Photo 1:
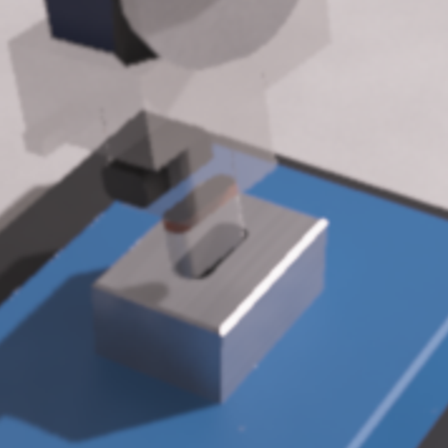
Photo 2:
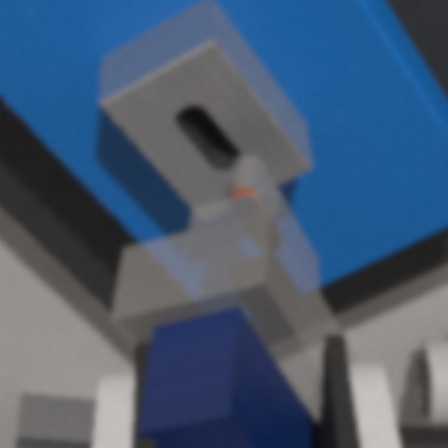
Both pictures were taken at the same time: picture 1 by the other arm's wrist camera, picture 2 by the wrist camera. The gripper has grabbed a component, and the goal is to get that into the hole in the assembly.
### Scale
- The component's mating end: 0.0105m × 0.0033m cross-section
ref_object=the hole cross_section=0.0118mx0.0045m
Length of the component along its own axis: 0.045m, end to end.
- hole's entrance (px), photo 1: (211, 250)
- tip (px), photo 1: (208, 255)
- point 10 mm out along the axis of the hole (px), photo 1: (211, 179)
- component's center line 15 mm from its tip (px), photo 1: (190, 138)
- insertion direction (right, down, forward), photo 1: [0.01, 0.81, 0.59]
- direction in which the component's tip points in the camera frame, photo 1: [0.14, 0.84, 0.53]
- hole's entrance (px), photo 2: (209, 138)
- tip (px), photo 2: (260, 182)
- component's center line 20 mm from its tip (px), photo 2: (250, 302)
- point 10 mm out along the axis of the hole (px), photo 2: (211, 188)
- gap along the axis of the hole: 0.5 cm
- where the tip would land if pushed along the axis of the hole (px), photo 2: (257, 159)
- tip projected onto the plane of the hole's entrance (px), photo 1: (208, 289)
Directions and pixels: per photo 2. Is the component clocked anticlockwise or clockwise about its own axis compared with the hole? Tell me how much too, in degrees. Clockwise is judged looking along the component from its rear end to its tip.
clockwise, 8 degrees
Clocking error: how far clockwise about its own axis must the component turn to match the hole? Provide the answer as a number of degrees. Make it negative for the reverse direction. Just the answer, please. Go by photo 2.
-8
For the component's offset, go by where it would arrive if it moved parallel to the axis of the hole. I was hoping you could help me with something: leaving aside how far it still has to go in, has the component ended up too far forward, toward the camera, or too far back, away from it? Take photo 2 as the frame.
back
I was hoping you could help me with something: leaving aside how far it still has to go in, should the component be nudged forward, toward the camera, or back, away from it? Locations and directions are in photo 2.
forward
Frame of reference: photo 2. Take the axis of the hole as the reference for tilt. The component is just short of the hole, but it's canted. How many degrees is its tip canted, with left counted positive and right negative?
-7°
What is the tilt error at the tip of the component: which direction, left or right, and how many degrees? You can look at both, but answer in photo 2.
Right, 7°
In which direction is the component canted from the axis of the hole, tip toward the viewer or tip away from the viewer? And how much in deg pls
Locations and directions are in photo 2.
toward, 5 degrees
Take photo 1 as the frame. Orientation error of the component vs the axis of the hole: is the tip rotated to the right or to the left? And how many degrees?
right, 8 degrees
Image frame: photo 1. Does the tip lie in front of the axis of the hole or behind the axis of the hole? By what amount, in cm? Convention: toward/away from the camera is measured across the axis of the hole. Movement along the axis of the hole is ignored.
in front, 0.7 cm
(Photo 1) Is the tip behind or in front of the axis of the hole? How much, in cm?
in front, 0.7 cm
